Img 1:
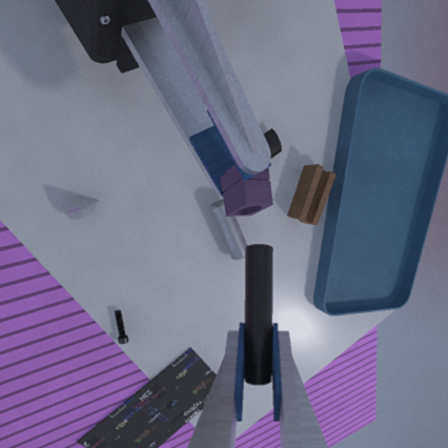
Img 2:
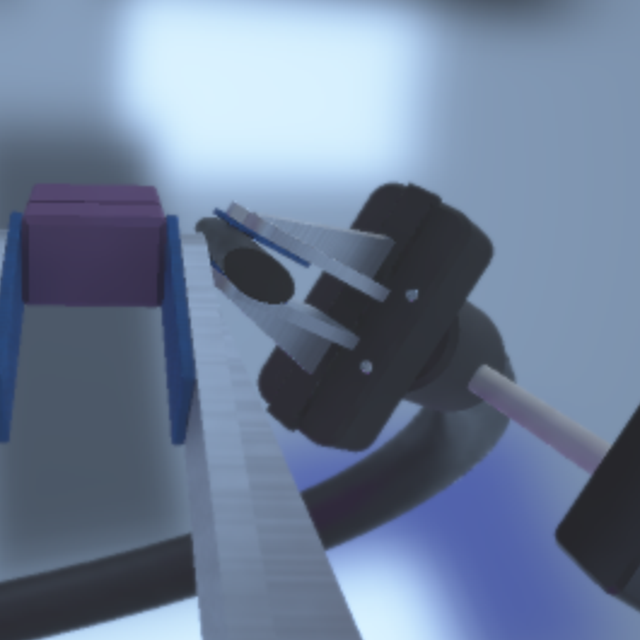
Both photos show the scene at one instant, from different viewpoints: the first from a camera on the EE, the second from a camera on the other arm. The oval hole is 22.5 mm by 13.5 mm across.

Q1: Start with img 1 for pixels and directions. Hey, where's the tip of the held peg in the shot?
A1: [259, 248]
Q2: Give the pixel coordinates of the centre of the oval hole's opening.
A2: [248, 210]
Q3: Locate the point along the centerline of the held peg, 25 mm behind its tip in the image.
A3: [258, 305]
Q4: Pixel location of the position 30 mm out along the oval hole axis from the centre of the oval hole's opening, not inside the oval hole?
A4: [255, 261]
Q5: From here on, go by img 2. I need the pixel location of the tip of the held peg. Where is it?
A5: [259, 276]
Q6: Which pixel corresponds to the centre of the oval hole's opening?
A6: [94, 224]
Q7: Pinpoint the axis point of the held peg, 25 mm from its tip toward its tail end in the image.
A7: [241, 257]
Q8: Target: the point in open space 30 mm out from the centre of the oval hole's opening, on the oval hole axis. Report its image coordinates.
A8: [94, 188]
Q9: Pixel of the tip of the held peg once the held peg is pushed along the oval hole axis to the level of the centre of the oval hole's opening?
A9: [284, 321]
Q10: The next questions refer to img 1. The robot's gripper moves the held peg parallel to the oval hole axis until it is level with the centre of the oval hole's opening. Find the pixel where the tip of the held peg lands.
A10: [250, 185]
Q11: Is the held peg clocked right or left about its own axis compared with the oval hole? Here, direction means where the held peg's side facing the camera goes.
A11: Left
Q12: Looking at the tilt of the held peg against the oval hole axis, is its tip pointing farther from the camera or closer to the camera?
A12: Farther
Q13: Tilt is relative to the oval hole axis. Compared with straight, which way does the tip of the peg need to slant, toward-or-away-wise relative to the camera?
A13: Toward the camera
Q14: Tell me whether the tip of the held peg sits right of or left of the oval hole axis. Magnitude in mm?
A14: 2.7 mm right
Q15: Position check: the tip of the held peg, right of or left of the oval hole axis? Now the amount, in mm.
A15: 2.7 mm right
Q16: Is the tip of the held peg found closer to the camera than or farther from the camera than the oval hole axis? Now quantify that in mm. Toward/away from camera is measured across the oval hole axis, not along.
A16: 49.6 mm closer
